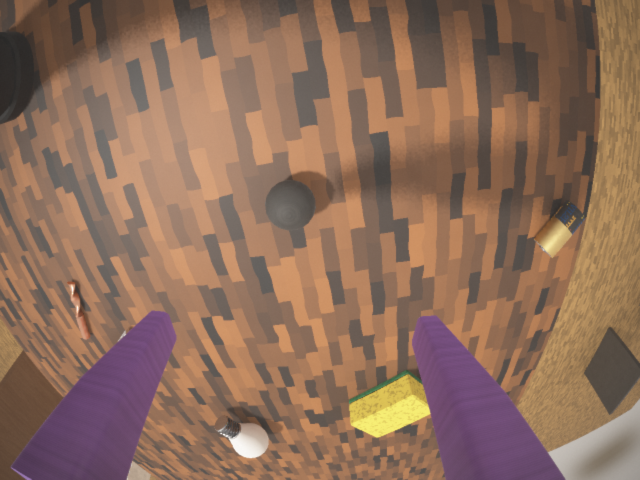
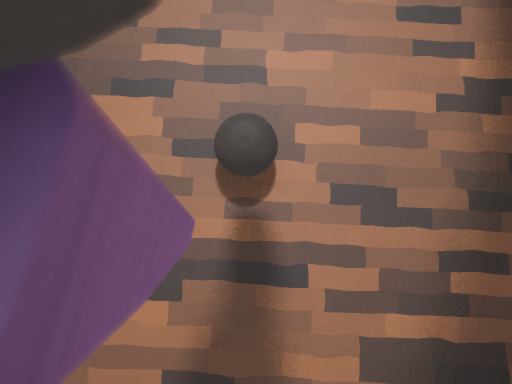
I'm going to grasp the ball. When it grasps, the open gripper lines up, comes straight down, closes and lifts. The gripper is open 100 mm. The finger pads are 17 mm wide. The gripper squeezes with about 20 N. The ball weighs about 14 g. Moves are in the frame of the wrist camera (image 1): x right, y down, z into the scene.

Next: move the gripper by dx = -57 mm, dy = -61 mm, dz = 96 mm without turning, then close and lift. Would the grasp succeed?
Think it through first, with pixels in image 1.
Open fingertips: (160, 205) and (292, 204)
Their height above the table: 21 mm
Way in: a finger hits the ball at (291, 215).
Answer: No.

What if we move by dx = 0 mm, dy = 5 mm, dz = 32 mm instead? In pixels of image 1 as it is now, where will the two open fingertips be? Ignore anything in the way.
(200, 318) and (396, 321)

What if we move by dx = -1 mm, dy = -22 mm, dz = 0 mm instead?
(167, 273) and (413, 276)

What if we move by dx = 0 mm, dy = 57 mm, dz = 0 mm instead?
(188, 438) and (403, 445)

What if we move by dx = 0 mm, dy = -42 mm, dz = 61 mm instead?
(215, 228) and (386, 229)
